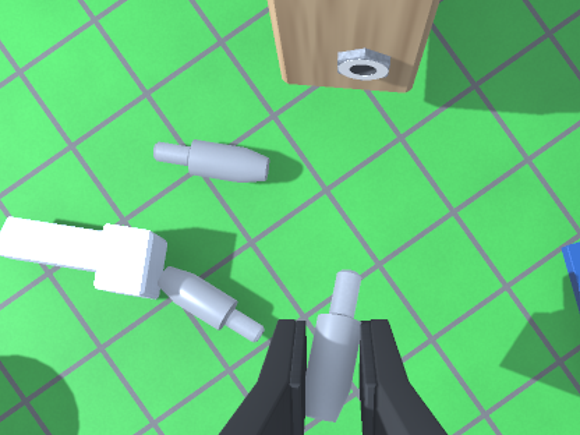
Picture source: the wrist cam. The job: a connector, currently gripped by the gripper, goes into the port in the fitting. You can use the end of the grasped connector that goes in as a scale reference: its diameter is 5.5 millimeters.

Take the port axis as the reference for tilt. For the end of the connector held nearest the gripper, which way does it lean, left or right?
left
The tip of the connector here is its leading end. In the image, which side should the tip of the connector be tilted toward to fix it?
Left
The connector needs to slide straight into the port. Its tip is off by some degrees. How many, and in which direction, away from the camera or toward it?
10.2 degrees, away from the camera.
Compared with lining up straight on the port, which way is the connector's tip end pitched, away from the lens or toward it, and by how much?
Away from the lens, 10.2°
